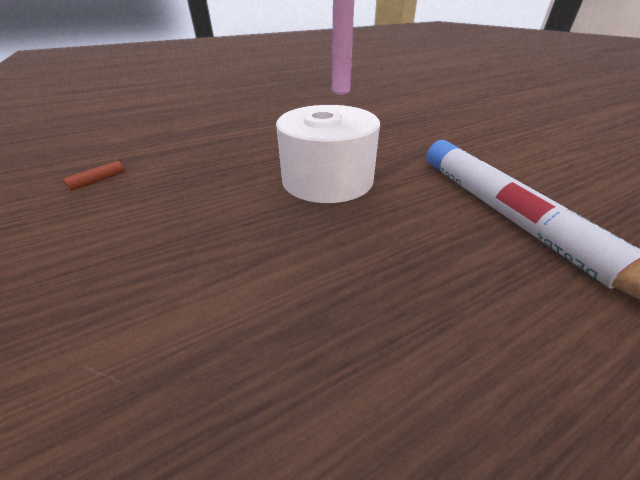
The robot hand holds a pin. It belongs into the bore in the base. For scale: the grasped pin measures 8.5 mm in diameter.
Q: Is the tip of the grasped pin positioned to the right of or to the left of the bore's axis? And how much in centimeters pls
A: Right, 0.85 cm

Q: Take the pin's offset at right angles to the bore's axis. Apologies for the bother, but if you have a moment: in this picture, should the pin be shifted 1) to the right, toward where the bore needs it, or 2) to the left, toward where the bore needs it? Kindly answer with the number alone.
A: 2

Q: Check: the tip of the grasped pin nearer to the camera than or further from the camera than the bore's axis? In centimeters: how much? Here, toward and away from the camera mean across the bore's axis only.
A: Nearer, 0.01 cm
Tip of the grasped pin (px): [340, 92]
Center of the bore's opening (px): [322, 115]
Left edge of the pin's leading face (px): [334, 92]
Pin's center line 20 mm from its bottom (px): [342, 41]
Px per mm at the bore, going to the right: 2.1
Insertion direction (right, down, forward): [0.01, 0.77, 0.64]
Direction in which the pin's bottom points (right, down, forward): [0.01, 0.77, 0.64]
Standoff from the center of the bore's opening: 1.01 cm
